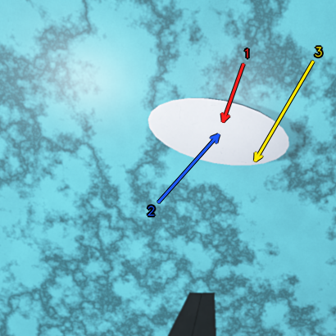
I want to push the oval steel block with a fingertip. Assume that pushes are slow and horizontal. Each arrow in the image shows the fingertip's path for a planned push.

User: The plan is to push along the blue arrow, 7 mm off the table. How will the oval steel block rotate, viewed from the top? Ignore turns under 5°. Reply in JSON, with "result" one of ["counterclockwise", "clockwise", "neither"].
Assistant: {"result": "neither"}
